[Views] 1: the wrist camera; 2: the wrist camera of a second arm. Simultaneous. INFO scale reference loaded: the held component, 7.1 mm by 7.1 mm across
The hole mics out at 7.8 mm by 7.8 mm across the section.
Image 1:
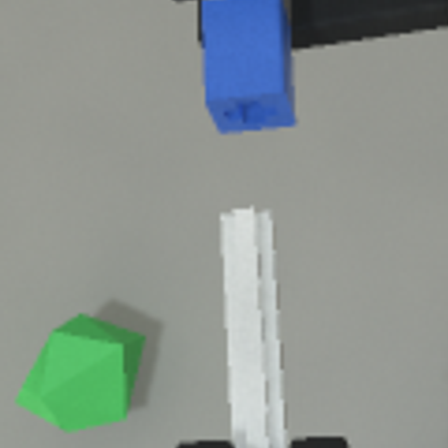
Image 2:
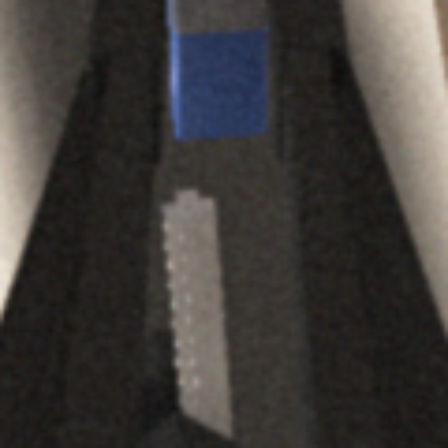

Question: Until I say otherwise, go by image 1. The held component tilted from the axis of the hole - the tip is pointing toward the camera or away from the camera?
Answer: Toward

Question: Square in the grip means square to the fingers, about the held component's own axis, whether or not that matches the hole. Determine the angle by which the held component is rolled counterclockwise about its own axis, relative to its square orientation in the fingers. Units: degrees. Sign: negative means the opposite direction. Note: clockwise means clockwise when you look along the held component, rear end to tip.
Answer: 6

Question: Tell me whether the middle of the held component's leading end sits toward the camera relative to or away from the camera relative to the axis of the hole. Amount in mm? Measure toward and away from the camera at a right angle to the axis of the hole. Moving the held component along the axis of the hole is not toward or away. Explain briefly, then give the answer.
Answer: Image 1: tip at (247, 216), hole at (251, 113)
Image 2: tip at (188, 208), hole at (218, 106)
Let g be the gap along the axis, d the offset away from image 1's camera, and s the offset to the right in image 1
s ≈ -1.3 mm
In image 1 it looks 14.5 mm out along the axis: 0.9 g + 0.43 d = 14.5
In image 2 it looks -4.2 mm across the axis (right is positive): 0.97 d + 0.22 s = -4.2
Solving: g = 18.0 mm, d = -4.0 mm
=> Toward, 4.0 mm

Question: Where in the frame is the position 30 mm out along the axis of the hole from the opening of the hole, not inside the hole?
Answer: (260, 304)

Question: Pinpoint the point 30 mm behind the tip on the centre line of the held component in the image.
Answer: (259, 426)

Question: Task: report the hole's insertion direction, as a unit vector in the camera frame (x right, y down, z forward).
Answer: [-0.07, -0.93, 0.35]

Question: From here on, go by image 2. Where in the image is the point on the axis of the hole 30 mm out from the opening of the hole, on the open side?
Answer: (219, 274)

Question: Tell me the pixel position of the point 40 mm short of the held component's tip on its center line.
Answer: (206, 412)

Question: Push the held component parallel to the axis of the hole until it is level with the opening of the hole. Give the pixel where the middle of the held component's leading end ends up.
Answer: (187, 105)

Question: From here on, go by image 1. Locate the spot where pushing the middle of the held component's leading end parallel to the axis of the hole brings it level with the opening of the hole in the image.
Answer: (241, 102)

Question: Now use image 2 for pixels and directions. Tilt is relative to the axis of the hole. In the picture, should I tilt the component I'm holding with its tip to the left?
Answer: No
